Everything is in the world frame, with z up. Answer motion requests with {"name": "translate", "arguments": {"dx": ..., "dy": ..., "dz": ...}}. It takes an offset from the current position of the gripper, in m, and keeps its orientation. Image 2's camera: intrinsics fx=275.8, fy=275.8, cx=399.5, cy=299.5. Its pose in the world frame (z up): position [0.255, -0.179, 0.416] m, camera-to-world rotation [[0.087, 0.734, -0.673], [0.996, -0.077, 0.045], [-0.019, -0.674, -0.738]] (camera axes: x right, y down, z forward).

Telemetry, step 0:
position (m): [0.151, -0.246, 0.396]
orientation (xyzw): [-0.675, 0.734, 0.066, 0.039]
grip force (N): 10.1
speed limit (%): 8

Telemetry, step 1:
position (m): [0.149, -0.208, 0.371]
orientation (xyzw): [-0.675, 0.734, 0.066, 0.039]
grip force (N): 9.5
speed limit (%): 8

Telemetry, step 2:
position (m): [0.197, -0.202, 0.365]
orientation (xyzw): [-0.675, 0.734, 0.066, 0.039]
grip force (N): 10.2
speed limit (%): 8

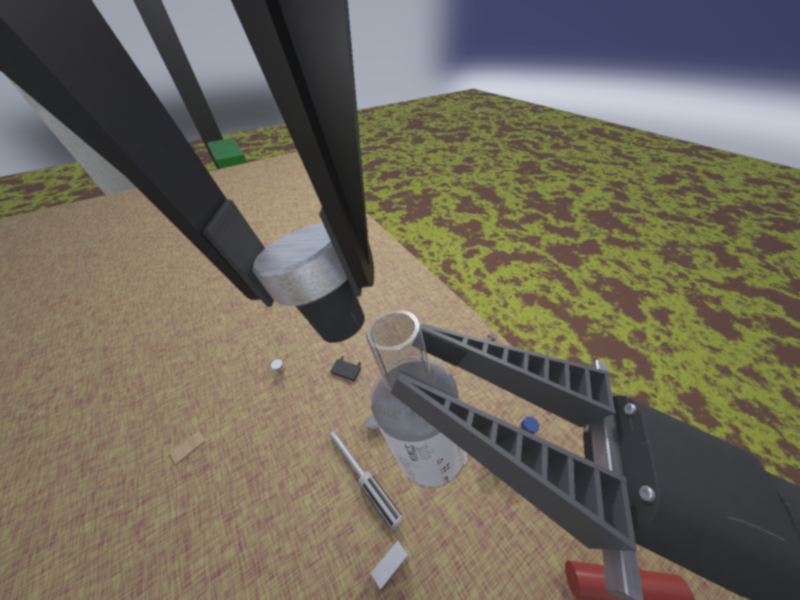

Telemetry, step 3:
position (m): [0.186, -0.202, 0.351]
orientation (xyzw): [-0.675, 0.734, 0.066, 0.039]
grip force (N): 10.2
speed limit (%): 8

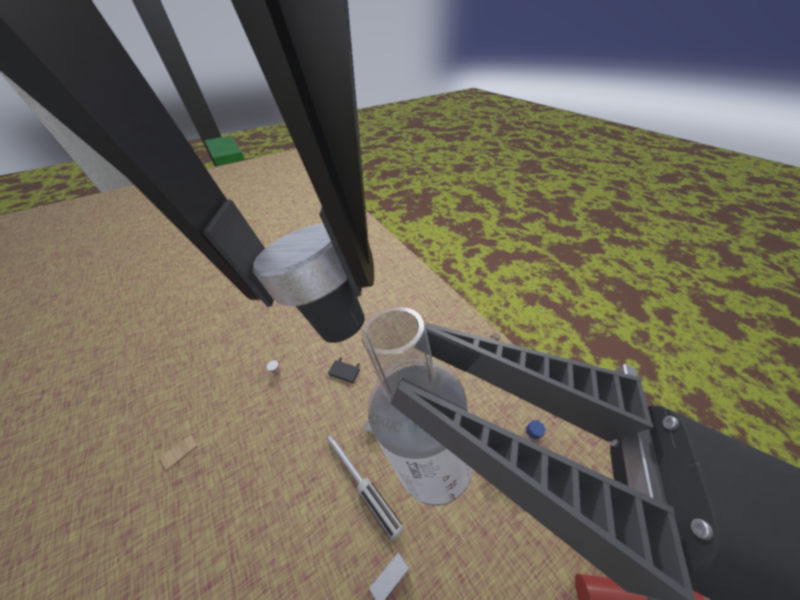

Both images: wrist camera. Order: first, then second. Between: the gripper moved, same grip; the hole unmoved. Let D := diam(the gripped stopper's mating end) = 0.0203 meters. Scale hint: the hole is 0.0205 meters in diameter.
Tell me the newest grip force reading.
10.2 N

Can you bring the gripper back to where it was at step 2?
{"name": "translate", "arguments": {"dx": 0.011, "dy": 0.000, "dz": 0.014}}

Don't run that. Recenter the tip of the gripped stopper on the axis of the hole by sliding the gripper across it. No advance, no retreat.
{"name": "translate", "arguments": {"dx": 0.002, "dy": 0.018, "dz": 0.003}}
